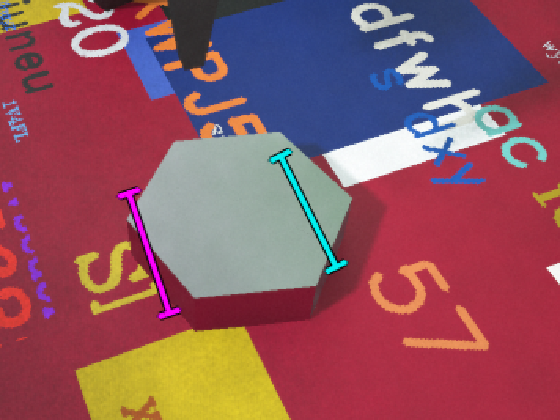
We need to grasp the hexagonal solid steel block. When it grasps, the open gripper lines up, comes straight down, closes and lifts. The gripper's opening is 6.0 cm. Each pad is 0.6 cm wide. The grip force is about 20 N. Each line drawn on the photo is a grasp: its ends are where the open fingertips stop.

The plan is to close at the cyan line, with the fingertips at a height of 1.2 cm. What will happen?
A finger hits the hexagonal solid steel block on the way in.
